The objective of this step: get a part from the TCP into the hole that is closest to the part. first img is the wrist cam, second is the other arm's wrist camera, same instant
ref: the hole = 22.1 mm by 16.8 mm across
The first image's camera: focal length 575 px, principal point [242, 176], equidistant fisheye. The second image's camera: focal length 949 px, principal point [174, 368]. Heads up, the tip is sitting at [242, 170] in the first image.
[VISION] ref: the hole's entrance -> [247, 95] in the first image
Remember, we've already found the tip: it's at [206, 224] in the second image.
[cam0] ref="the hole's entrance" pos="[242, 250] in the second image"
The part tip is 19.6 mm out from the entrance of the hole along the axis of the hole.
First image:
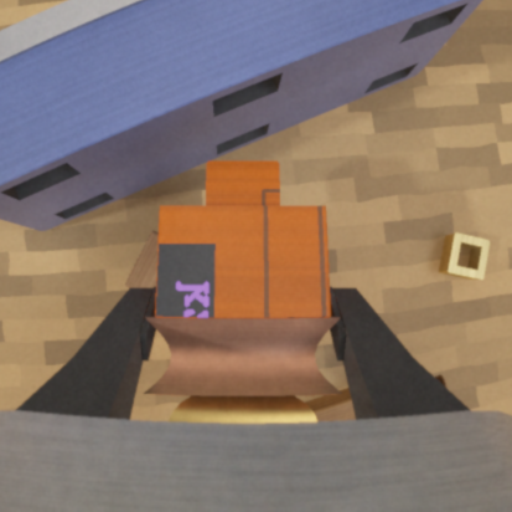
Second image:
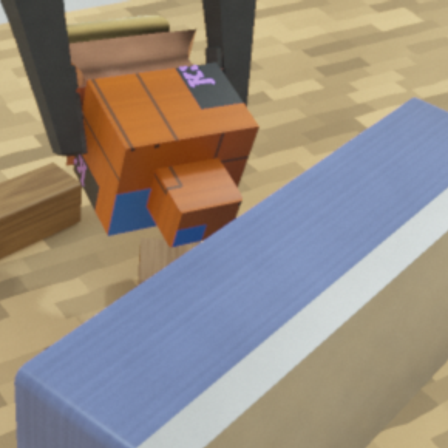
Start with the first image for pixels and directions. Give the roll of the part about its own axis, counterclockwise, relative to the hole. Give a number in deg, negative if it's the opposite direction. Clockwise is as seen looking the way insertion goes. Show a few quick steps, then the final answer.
Across its tip, its midline runs from [209, 170] to [276, 170]
Matched to the hole, that would run from [209, 171] to [276, 170]
So it's rolled about 1° clockwise
Answer: -1
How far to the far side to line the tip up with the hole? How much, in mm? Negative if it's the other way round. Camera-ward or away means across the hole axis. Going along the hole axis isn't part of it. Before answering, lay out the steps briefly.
The first image: tip at [242, 170], hole at [247, 95]
The second image: tip at [206, 224], hole at [242, 250]
Let g be the gap along the axis, d the offset away from the first image's camera, and s the offset to the right in the first image
s ≈ -10.5 mm
In the first image it looks 20.2 mm out along the axis: 0.96 g + 0.28 d + 0.01 s = 20.2
In the second image it looks -1.5 mm across the axis (down is positive): 0.83 d + 0.56 s = -1.5
Solving: g = 19.6 mm, d = 5.3 mm
Answer: -5.3
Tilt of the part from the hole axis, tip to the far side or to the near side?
Far side
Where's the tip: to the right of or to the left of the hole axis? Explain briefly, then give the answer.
Tip at [242, 170], hole at [247, 95]
Gap along the axis ≈ 19.6 mm
Pushed straight in, it lands at [217, 113]
Its miss has a component of 34.2 px left
Scale that way ≈ 3.27 px/mm
Offset = 34.2 / 3.27 = 10.5 mm
Answer: Left
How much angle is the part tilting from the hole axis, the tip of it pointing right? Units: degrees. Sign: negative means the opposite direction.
+21
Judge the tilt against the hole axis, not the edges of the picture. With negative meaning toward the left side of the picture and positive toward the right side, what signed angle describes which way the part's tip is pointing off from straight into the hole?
+21°
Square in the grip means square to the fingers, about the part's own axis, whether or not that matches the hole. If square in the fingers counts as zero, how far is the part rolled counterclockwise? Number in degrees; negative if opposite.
0
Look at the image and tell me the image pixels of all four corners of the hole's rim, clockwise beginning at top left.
[212, 100], [282, 72], [278, 91], [213, 117]
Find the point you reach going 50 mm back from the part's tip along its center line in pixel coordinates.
[242, 336]
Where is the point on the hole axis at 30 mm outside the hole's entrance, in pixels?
[288, 185]
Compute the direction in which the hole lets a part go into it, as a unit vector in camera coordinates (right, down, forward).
[-0.40, -0.90, 0.16]
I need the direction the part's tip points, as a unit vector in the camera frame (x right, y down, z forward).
[0.00, -0.93, 0.38]
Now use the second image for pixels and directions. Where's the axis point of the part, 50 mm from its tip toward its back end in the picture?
[139, 111]
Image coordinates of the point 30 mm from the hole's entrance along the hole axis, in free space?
[161, 204]
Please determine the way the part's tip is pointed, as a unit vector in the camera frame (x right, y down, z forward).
[0.41, 0.79, -0.45]
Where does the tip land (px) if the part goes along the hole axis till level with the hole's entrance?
[259, 254]
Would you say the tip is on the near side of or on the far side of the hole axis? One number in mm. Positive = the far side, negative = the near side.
+11.6
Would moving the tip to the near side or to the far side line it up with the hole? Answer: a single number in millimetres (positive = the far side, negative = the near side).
-11.6
